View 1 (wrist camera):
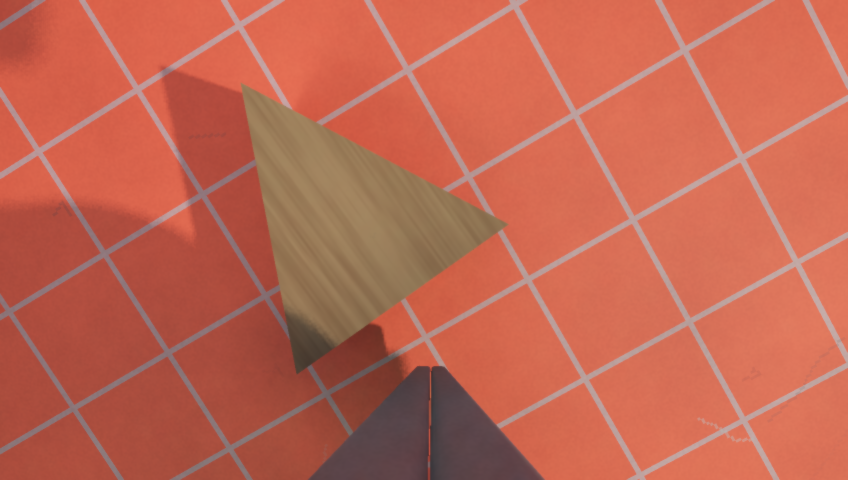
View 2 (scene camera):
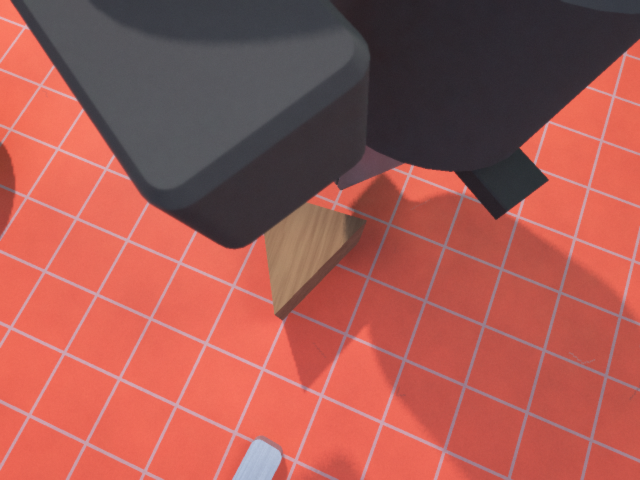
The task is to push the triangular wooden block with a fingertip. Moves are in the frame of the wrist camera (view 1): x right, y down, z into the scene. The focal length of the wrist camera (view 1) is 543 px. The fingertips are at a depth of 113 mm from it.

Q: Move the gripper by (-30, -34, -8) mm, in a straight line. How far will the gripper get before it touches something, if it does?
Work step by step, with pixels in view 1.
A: Path of the gripper's tip: (430, 398) to (278, 237)
Height above the table: 15 mm to 20 mm
After 13 mm, a finger hits the triangular wooden block at (337, 344).
Answer: About 13 mm

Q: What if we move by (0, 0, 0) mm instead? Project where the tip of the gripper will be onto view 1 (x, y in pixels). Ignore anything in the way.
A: (430, 397)
